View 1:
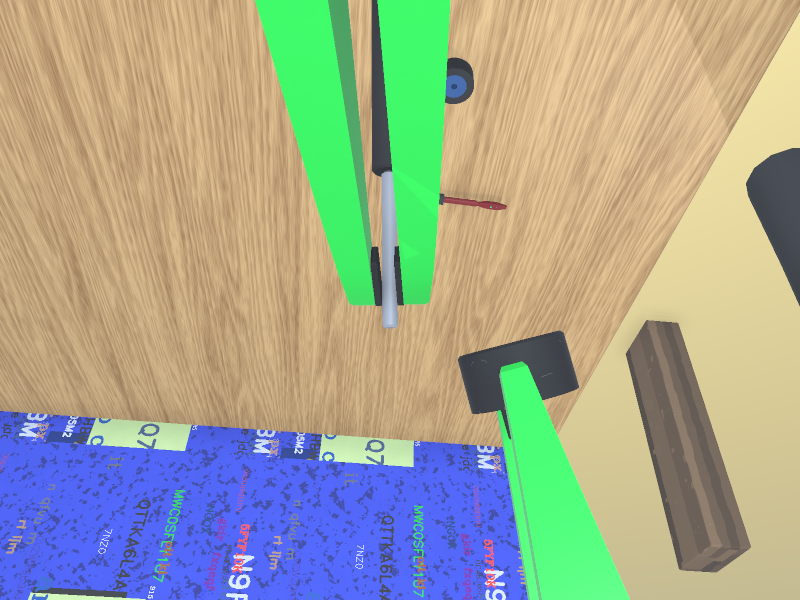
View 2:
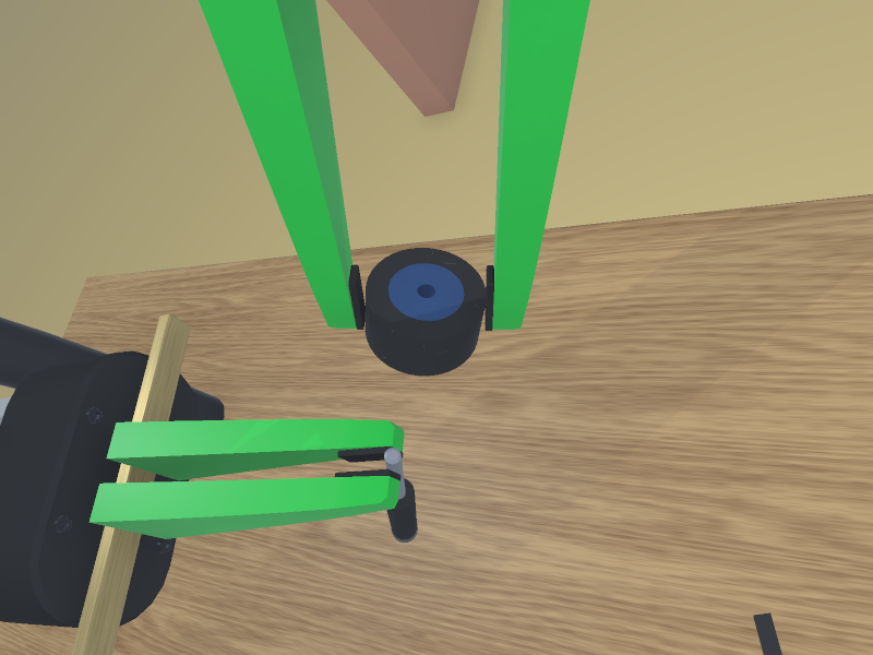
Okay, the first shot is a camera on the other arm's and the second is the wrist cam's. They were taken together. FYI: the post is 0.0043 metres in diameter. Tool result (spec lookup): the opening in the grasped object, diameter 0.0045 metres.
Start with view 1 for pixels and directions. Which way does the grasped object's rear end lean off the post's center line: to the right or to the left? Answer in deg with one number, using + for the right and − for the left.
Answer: 14

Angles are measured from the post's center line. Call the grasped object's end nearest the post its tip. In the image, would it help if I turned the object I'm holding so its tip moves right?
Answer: Yes

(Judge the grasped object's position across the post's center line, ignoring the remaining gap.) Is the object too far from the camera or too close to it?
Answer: Too far from the camera, by 5.6 mm.

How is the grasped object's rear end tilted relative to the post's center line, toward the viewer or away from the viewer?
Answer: Away

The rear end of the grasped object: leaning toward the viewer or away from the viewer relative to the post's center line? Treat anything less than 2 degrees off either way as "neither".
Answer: Away

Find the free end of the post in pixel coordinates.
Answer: (390, 327)

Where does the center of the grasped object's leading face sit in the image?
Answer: (509, 343)

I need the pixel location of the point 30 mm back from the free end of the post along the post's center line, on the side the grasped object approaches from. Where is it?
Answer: (390, 439)

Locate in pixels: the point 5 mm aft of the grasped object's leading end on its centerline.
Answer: (514, 361)

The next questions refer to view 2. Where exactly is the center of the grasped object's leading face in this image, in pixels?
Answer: (421, 330)

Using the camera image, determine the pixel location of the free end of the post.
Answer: (392, 455)

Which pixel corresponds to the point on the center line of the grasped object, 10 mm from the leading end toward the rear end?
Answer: (424, 306)

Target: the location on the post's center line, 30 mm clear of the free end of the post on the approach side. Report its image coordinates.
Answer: (386, 418)

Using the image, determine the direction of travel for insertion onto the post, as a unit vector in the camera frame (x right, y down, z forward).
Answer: [-0.01, 0.42, 0.91]

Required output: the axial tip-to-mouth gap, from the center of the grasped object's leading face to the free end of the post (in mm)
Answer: 4.3 mm

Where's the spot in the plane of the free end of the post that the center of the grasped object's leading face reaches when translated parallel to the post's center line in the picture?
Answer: (421, 337)

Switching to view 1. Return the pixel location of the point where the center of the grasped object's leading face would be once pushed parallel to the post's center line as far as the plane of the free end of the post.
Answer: (508, 328)

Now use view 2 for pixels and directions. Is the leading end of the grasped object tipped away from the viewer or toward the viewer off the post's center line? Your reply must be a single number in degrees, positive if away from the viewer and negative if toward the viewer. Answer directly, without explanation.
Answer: -13

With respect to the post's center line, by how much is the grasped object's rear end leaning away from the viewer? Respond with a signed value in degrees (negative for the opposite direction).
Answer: 13
